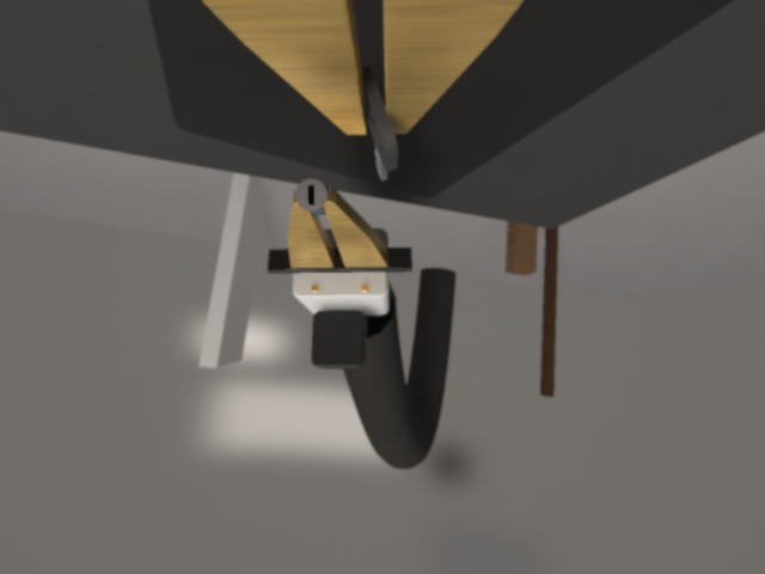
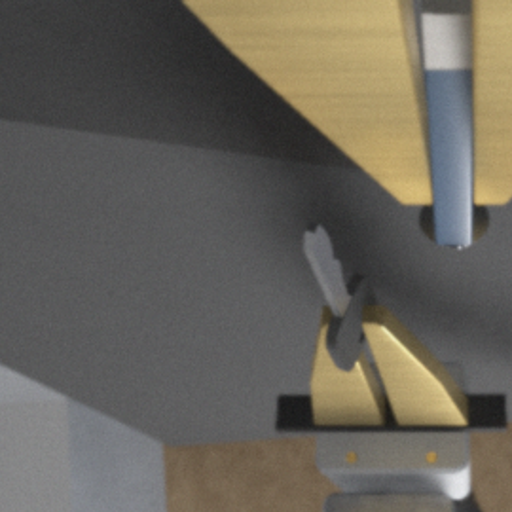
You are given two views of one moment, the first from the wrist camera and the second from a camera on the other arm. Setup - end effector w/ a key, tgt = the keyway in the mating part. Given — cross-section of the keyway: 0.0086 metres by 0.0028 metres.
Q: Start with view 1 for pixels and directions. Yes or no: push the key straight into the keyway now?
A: No. Tilt the key's rear end 8° toward the bottom of the picture, pivoting on its tip. Roll it 20° clockwise, as seen from its rear end. Move the key 30.9 mm left and 7.5 mm toward the bottom of the picture. Then slide it straight in.
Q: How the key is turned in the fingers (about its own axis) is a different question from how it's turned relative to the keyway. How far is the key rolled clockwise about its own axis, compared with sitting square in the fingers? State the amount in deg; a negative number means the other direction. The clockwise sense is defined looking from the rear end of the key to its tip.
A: -20
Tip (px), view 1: (381, 173)
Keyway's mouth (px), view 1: (311, 195)
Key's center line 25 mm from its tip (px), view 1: (379, 150)
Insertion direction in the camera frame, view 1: [0.01, -0.12, 0.99]
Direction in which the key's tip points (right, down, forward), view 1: [0.02, 0.01, 1.00]
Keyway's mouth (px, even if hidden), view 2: (454, 218)
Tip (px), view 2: (312, 227)
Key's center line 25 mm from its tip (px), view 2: (337, 287)
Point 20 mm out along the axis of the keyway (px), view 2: (455, 283)
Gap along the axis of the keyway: 10.3 mm
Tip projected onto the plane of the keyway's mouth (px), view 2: (299, 190)
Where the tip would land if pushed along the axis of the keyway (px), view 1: (381, 177)
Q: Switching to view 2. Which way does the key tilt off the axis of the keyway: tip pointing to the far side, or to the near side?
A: Near side
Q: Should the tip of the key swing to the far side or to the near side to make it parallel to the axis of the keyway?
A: Far side
